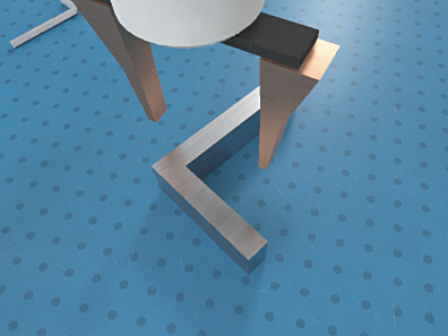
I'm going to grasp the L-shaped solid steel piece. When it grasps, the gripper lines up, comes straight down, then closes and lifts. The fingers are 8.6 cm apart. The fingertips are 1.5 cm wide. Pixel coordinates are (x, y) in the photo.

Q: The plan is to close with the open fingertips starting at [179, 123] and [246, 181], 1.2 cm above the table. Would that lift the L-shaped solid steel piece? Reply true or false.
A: true
